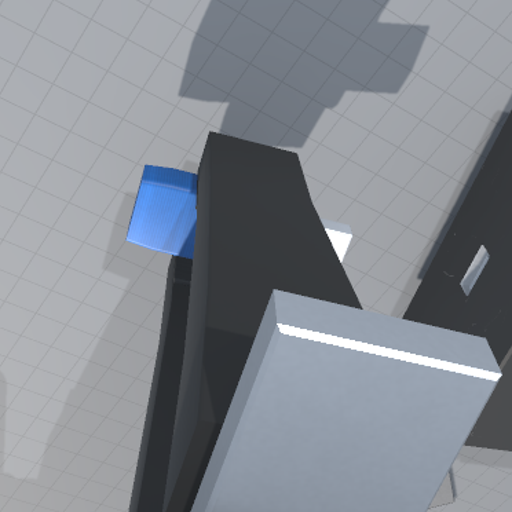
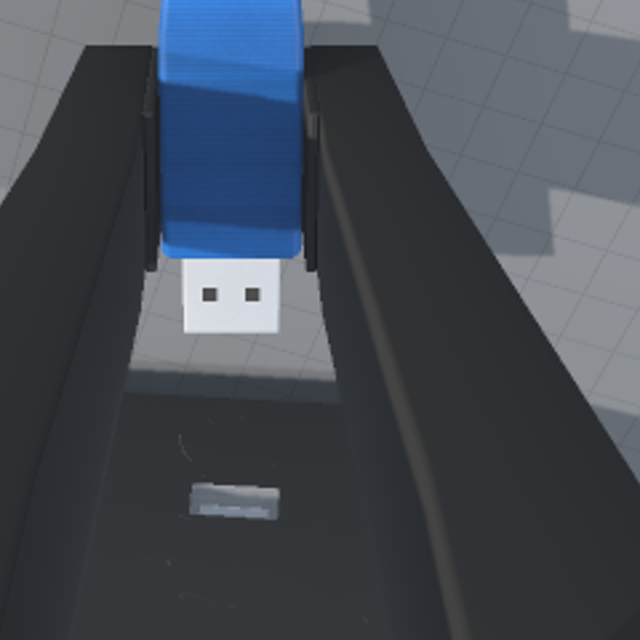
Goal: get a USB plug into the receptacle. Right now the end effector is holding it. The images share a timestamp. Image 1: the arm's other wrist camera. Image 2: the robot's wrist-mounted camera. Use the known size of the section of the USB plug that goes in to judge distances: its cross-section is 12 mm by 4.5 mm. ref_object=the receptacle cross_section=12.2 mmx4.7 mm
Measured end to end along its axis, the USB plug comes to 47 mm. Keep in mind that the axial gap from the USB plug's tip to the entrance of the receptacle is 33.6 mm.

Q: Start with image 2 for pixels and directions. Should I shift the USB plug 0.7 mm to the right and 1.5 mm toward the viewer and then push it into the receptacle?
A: Not yet. That move goes the wrong way. Swing the USB plug's rear end 7° toward the viewer, pivoting on its tip. Turn it 3° clockwise, as seen from its rear end. Shift the USB plug 0.7 mm to the right and 1.5 mm away from the viewer. Then push it straight in.
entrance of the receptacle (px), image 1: (474, 270)
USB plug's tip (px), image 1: (342, 252)
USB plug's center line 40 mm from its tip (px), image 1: (167, 210)
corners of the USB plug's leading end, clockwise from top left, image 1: (350, 224), (353, 235), (335, 279), (332, 268)
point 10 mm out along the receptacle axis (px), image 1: (436, 263)
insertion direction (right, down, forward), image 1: [0.95, 0.20, 0.24]
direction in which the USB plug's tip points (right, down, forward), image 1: [0.96, 0.24, 0.13]
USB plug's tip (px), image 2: (231, 322)
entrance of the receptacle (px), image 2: (234, 501)
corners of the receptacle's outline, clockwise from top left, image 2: (192, 483), (278, 488), (277, 519), (189, 514)
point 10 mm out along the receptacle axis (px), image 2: (235, 448)
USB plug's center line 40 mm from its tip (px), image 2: (231, 31)
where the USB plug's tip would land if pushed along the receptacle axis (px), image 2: (229, 511)
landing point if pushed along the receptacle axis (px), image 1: (475, 276)
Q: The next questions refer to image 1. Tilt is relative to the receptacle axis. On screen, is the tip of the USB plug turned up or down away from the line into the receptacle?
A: down
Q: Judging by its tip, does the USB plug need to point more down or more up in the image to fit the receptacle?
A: up
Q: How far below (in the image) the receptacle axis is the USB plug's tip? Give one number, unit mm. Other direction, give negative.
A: 1.4
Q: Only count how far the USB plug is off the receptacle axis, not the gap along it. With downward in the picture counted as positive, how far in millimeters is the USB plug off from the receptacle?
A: +1.4 mm
